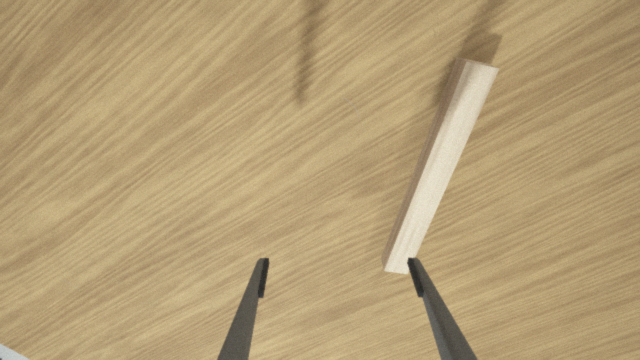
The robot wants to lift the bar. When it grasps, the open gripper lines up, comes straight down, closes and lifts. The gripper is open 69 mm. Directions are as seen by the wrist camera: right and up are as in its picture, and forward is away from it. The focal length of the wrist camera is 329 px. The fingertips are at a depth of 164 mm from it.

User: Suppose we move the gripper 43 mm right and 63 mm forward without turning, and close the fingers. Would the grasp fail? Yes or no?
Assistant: No
